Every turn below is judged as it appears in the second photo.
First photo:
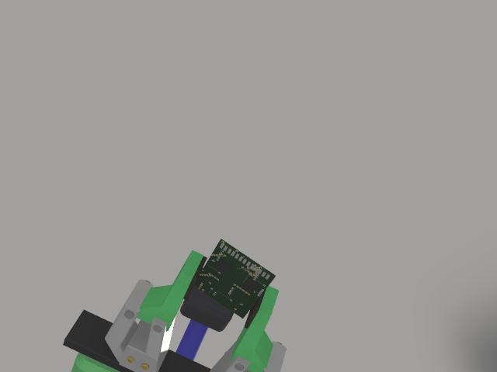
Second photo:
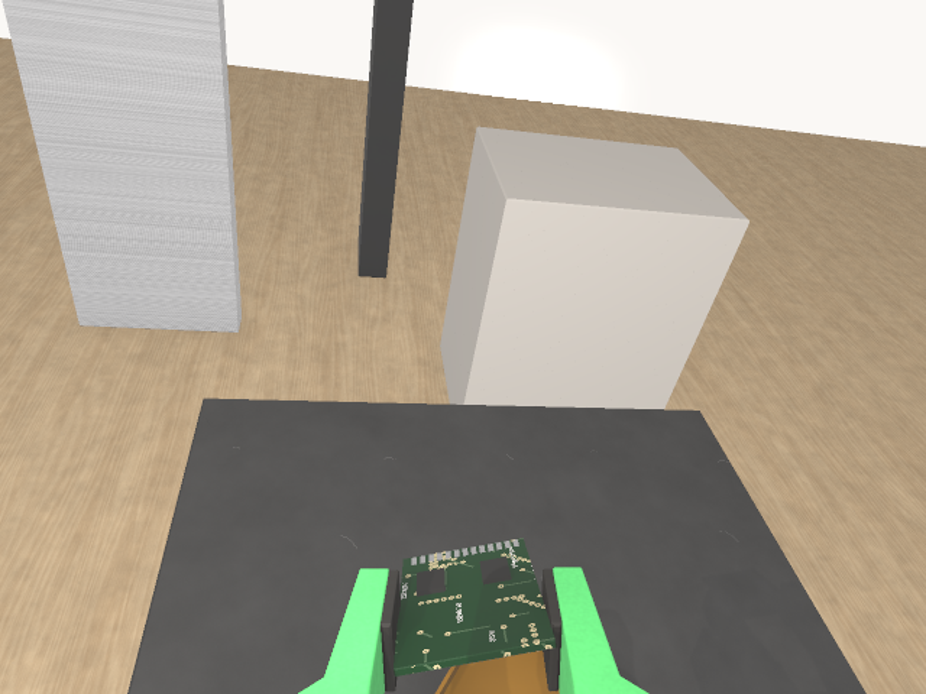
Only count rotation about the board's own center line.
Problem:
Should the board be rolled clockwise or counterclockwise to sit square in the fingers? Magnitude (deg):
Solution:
clockwise, 9°
